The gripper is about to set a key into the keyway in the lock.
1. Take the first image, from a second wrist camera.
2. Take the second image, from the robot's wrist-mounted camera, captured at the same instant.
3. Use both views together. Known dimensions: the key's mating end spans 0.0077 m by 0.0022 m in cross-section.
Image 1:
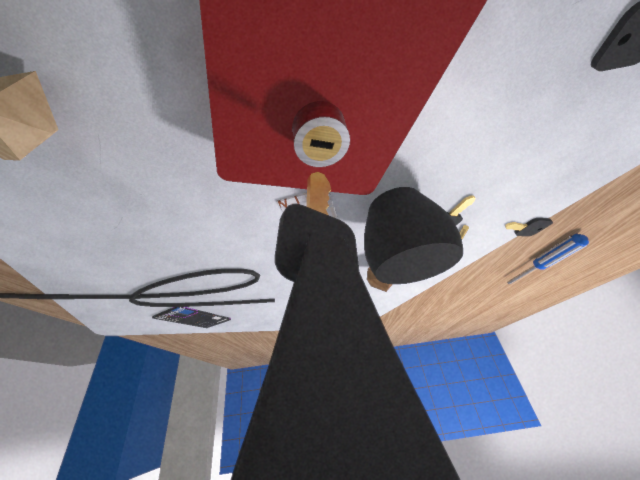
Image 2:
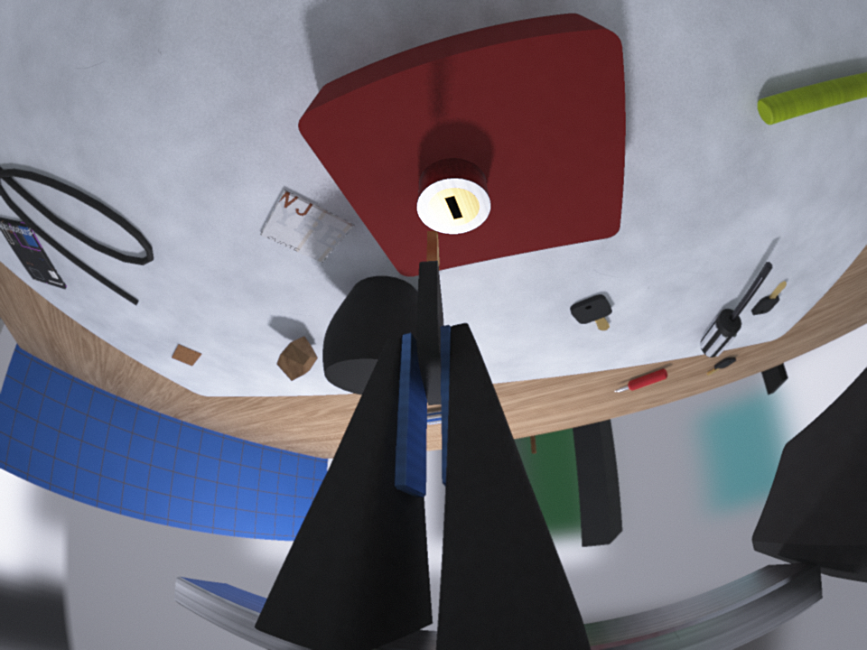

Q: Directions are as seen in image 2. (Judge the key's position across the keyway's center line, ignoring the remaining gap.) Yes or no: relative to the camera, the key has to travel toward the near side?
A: Yes
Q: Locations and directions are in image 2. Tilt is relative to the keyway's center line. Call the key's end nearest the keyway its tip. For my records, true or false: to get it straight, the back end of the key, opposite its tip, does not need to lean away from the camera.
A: False
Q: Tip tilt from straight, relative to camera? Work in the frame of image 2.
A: 8° away from the camera.
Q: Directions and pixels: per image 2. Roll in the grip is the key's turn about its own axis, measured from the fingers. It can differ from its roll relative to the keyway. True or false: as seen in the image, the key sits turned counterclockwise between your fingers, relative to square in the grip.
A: False
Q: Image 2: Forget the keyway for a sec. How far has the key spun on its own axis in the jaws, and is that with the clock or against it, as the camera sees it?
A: 15 degrees with the clock
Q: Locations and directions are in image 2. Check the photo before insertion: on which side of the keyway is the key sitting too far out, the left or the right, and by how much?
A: The left, 5.5 mm
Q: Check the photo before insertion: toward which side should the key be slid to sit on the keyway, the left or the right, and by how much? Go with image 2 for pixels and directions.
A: The right, 5.5 mm
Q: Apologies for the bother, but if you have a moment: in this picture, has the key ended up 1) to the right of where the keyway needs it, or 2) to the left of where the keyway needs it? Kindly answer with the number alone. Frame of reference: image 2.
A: 2
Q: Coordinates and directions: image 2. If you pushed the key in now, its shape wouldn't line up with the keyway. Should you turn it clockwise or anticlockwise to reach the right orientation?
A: Turn it anticlockwise.
